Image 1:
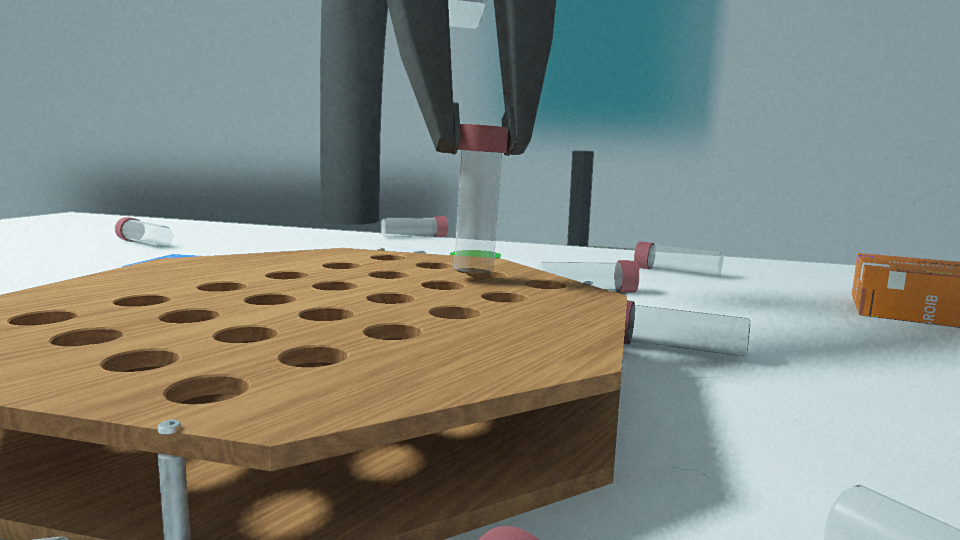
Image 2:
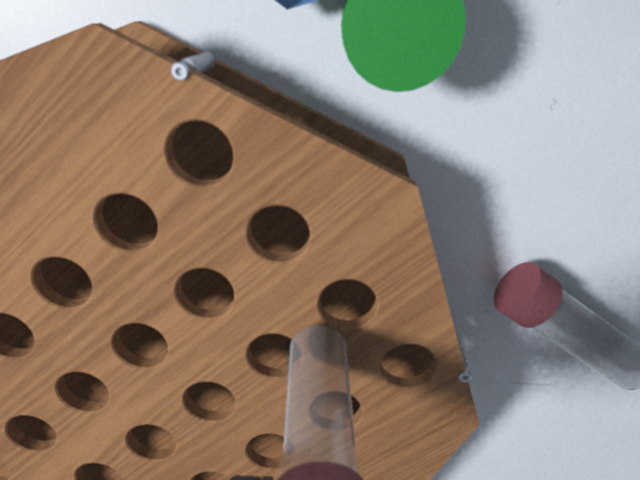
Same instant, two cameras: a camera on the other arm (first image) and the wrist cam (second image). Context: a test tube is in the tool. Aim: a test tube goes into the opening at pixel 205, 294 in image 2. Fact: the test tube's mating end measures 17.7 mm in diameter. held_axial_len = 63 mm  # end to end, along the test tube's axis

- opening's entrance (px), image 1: [389, 274]
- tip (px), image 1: [473, 271]
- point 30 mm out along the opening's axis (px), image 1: [389, 208]
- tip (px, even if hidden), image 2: [318, 346]
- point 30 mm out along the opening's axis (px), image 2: [176, 356]
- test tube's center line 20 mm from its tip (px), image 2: [318, 390]
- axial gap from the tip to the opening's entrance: 4.1 mm
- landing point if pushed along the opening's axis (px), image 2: [318, 338]
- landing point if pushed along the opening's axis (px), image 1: [473, 280]
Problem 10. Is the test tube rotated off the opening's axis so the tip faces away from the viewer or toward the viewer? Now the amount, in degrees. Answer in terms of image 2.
away, 0.9°
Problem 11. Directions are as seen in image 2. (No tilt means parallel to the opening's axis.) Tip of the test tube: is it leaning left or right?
Left.
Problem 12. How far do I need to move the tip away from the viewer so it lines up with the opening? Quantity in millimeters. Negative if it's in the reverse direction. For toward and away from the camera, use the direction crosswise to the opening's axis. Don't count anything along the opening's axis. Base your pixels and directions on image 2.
-6.9
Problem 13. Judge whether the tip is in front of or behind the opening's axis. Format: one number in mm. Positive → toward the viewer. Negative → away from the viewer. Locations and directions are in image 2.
-6.9
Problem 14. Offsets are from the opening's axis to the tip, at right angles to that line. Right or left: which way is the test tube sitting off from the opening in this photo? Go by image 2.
right
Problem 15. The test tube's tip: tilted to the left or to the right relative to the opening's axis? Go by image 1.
left
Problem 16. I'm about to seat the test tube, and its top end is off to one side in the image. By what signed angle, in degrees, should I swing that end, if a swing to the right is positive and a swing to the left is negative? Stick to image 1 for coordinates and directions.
-2.4°
